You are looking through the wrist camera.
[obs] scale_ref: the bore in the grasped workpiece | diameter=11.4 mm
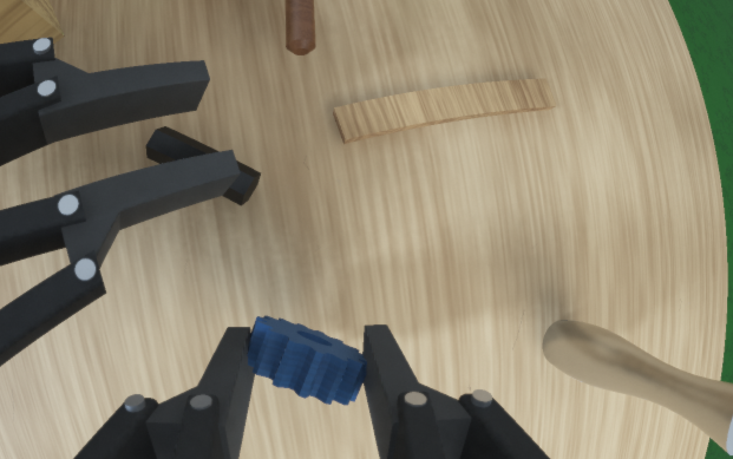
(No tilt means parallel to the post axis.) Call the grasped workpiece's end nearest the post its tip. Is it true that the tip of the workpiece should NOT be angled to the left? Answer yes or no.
no
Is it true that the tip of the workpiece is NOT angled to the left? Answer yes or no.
yes
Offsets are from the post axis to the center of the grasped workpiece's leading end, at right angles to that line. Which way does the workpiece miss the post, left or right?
right
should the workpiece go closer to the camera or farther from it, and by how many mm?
closer to the camera, 5.4 mm
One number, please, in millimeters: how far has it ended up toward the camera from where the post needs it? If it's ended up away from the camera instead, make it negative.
-5.4 mm
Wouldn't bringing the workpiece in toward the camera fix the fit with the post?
Yes
